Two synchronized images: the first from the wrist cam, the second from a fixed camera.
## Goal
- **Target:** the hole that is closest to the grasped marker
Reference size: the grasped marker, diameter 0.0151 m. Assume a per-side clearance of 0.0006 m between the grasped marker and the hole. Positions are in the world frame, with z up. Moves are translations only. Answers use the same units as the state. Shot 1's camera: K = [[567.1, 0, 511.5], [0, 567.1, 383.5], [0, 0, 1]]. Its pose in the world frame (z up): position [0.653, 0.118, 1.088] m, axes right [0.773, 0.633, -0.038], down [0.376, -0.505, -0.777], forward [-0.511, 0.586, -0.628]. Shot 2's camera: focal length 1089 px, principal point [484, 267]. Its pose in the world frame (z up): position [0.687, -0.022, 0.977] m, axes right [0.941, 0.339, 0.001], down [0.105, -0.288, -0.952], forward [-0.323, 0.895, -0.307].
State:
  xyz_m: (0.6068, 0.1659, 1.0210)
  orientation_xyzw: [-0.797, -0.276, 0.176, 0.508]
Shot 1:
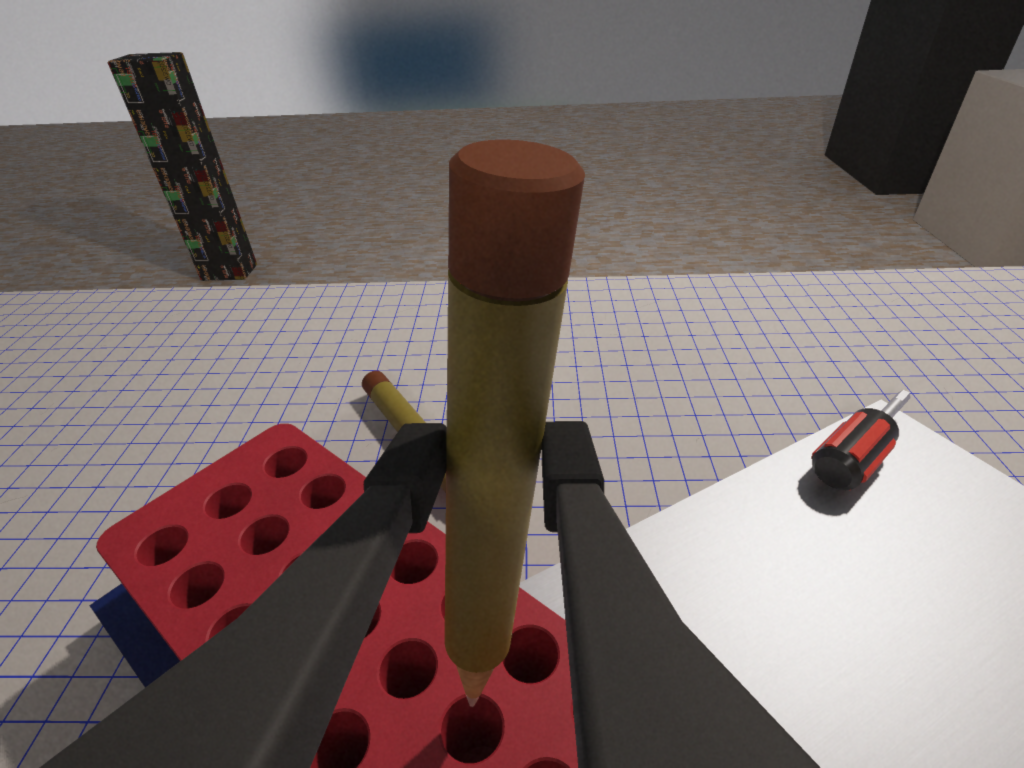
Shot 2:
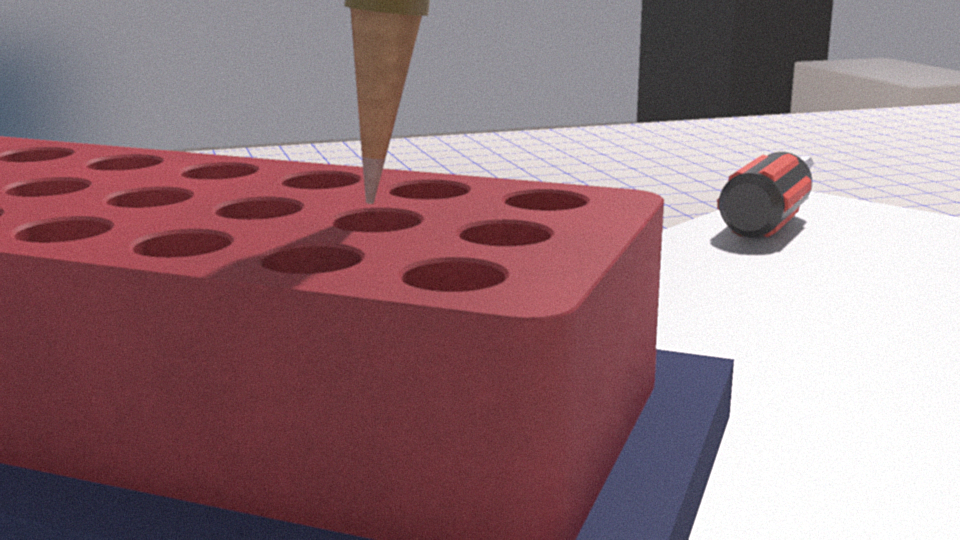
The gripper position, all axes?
(0.6068, 0.1659, 1.0210)
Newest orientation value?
[-0.797, -0.276, 0.176, 0.508]
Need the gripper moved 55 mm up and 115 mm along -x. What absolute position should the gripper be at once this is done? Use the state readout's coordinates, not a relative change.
(0.4918, 0.1659, 1.0760)
